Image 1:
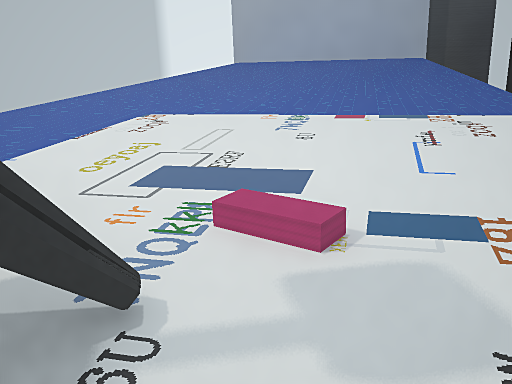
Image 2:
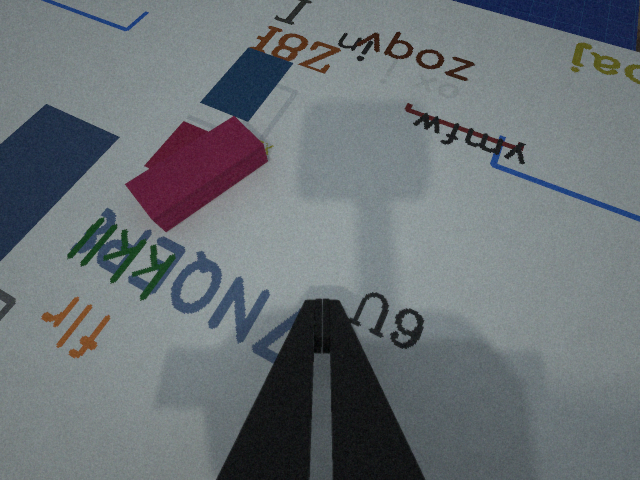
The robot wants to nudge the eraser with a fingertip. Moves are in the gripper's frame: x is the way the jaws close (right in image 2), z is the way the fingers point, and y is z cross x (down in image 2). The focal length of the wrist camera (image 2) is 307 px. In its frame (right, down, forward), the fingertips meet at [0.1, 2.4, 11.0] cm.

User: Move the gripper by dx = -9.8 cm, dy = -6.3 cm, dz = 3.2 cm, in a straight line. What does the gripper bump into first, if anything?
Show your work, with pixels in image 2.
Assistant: Path of the gripper's tip: [322, 306] to [56, 111]
Height above the table: 0.7 cm to 3.3 cm
Nothing is in the way.
Answer: Nothing
